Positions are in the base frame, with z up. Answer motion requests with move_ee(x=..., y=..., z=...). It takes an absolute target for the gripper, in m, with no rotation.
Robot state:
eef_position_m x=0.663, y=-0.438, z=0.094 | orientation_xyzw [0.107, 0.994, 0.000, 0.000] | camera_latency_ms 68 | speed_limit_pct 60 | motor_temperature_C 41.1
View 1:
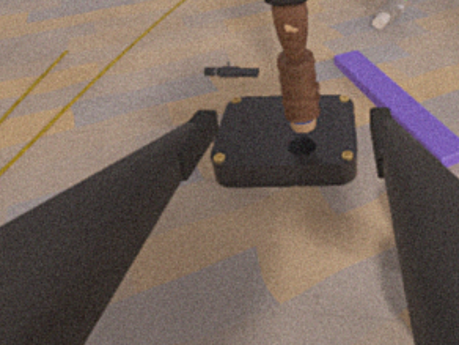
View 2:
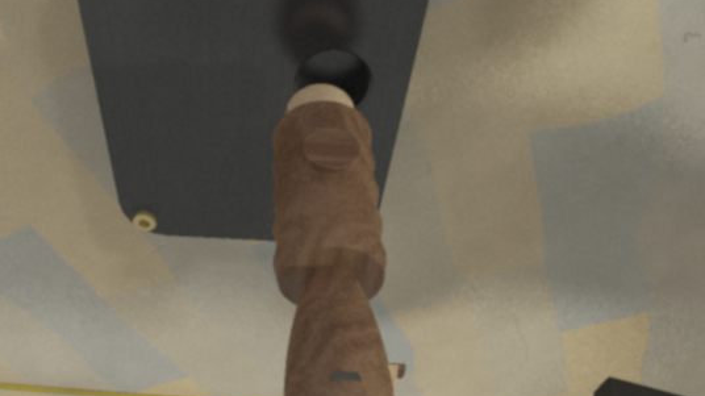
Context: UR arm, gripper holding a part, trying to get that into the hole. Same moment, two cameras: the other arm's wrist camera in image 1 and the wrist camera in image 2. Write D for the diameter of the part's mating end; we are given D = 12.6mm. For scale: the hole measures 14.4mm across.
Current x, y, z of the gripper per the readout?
x=0.663, y=-0.438, z=0.094
